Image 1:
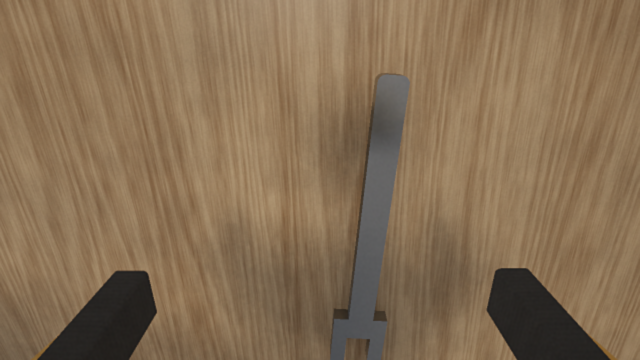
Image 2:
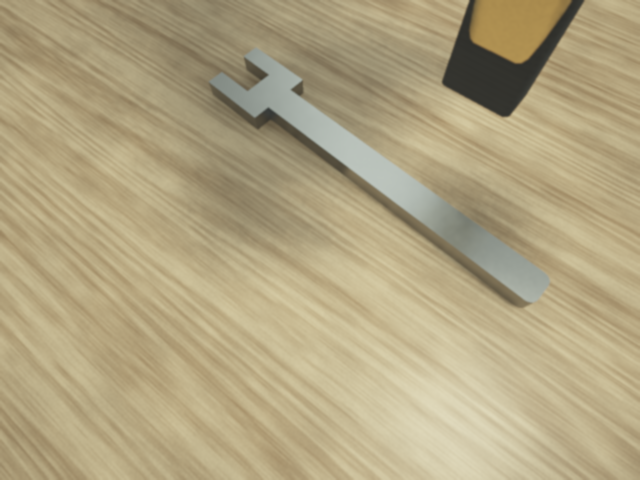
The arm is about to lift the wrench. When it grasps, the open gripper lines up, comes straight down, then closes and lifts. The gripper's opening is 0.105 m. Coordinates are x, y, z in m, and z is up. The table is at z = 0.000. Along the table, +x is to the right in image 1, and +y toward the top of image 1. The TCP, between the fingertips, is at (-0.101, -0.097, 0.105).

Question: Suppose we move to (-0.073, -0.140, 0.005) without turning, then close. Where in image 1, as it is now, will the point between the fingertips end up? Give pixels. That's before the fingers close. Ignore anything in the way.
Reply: (364, 239)

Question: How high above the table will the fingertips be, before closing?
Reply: 0.005 m

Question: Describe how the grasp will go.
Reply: It's held firmly, and lifts cleanly.

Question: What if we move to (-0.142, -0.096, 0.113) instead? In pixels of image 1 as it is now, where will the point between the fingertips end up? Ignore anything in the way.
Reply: (180, 307)

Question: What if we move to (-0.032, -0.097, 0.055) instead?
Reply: (475, 216)
